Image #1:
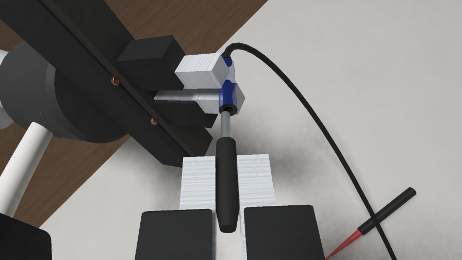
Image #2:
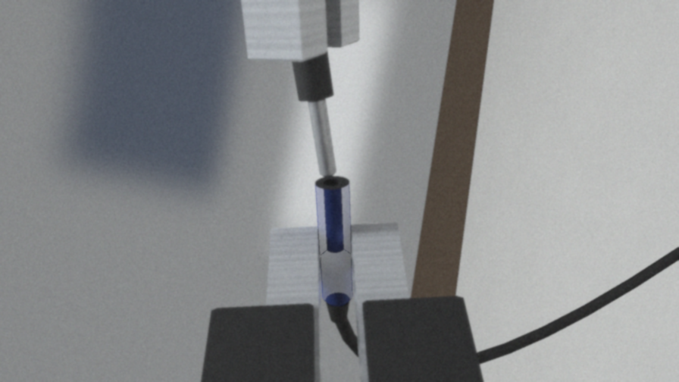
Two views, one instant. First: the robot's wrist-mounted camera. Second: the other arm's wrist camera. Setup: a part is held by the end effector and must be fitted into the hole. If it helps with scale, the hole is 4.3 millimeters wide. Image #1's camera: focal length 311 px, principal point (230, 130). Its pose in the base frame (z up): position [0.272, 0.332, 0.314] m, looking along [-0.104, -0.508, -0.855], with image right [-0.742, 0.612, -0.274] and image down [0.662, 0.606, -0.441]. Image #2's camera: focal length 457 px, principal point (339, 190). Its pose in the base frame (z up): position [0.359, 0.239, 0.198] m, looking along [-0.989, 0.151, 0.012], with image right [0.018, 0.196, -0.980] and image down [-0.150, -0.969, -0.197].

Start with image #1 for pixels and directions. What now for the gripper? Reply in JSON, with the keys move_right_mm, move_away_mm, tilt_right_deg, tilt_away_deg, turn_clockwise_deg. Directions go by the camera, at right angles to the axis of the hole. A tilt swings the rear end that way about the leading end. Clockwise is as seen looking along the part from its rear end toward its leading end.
{"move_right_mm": 1.3, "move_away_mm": 0.3, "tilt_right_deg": 1, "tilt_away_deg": 6, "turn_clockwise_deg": 0}

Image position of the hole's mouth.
(228, 110)

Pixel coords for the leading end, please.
(225, 113)

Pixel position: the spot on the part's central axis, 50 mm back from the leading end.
(227, 216)

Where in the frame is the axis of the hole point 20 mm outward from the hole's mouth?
(229, 146)

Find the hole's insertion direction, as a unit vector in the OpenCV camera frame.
[-0.04, -0.76, 0.65]

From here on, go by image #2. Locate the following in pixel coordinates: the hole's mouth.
(332, 182)

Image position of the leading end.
(328, 174)

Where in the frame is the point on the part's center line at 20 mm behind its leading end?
(314, 87)

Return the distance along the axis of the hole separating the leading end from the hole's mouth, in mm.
2 mm

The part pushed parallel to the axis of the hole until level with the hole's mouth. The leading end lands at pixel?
(328, 184)

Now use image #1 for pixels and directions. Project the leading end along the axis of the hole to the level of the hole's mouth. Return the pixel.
(225, 109)

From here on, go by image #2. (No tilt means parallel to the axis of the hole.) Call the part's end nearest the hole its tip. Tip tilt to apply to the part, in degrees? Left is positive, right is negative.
+6°

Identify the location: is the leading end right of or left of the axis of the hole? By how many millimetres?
left, 1 mm

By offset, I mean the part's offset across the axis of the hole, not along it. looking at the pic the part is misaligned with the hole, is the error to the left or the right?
to the left

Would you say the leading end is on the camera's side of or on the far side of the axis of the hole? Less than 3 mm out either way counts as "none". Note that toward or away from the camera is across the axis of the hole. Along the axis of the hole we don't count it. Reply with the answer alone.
none

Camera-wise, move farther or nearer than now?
Farther
